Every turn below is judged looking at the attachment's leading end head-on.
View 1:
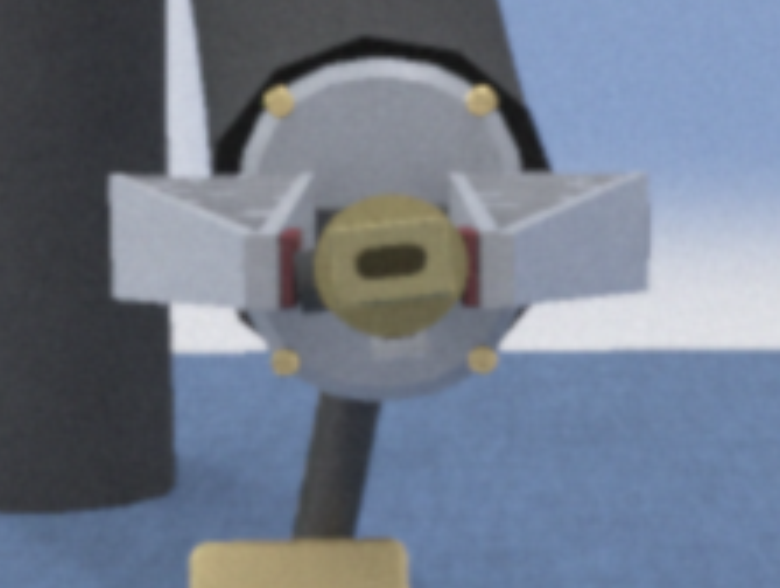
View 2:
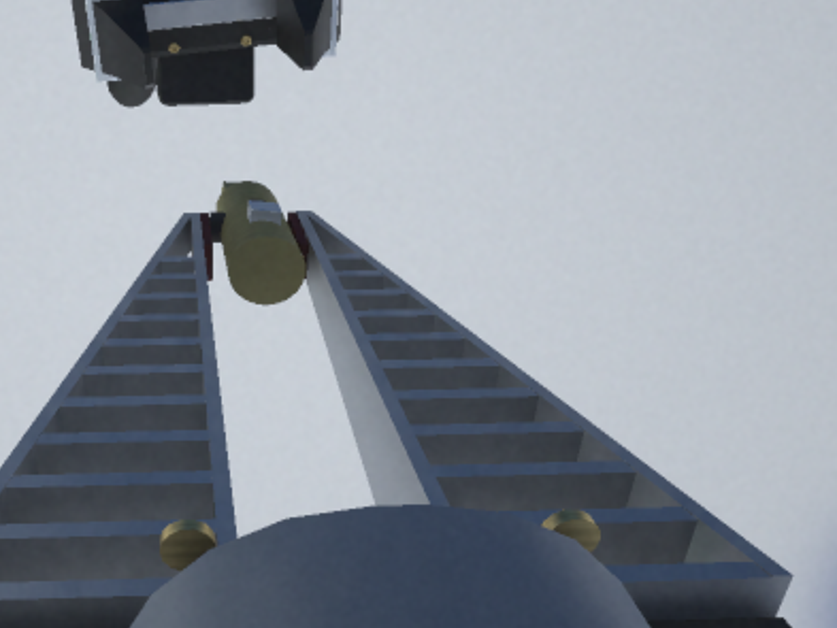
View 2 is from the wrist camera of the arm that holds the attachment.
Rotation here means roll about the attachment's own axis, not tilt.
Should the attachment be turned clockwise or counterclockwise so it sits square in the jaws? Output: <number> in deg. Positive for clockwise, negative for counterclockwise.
6.2
